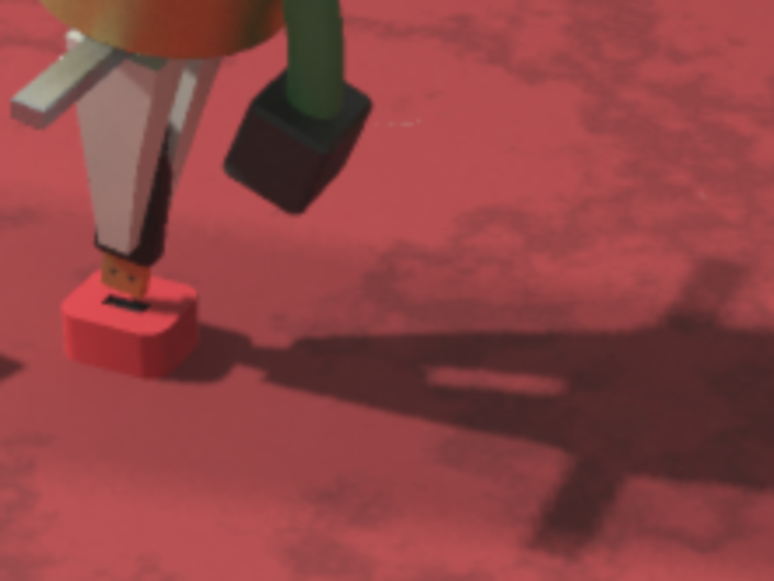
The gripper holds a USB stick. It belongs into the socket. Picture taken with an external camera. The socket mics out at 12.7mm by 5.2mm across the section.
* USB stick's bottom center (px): (124, 288)
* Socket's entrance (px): (126, 303)
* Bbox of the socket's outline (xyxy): [100, 293, 152, 314]
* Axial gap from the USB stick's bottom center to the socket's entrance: 4.9 mm
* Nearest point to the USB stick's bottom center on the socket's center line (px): (124, 288)
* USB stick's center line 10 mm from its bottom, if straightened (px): (121, 255)
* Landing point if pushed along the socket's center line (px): (125, 303)
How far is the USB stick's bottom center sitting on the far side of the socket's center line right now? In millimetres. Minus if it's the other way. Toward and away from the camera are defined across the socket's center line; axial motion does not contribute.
0.1
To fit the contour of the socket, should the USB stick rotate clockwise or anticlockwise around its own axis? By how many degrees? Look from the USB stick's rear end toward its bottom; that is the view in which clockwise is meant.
Hard to tell from this view: probably between 20.0° clockwise and 14.0° anticlockwise. I'd look again from closer, or from another side.
